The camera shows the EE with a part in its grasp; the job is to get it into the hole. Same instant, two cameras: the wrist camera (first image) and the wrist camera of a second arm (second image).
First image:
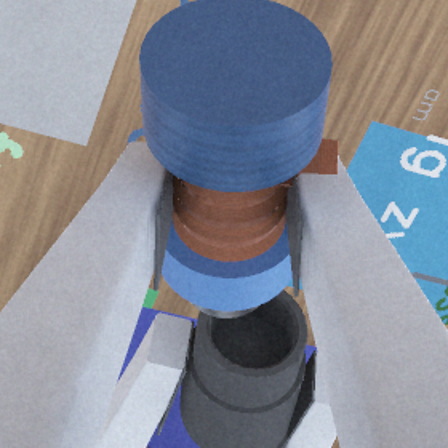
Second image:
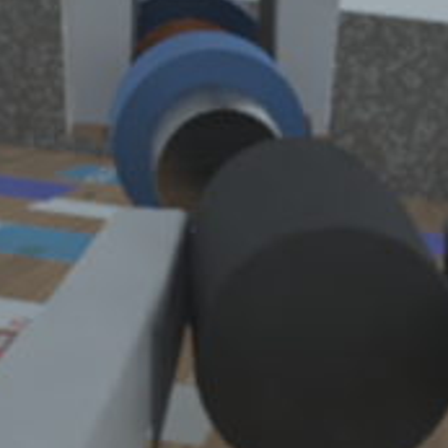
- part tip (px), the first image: (226, 279)
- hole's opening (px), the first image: (252, 325)
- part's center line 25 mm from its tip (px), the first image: (229, 201)
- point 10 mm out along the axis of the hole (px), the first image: (258, 299)
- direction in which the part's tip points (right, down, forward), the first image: [-0.04, 0.77, 0.64]
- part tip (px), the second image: (222, 170)
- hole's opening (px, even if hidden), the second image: (291, 230)
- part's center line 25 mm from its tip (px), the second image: (200, 116)
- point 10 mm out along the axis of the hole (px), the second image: (283, 203)
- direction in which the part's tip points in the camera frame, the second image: [0.18, 0.17, -0.97]
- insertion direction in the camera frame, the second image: [0.10, 0.15, -0.98]
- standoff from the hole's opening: 18.3 mm
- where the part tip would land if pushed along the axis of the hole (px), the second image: (231, 217)
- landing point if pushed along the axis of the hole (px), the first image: (217, 328)
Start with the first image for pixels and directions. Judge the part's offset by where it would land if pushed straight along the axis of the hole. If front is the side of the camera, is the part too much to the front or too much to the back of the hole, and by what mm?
Too much to the front, 2.3 mm.
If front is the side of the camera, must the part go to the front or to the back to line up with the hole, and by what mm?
To the back, 2.3 mm.
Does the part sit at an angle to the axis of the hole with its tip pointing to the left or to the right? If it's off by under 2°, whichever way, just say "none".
right
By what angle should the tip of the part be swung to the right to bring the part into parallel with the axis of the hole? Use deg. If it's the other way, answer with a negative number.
-4
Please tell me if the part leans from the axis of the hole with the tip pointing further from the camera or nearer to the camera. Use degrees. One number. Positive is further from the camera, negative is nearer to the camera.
+1
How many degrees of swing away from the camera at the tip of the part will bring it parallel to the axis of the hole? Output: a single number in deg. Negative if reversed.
-1
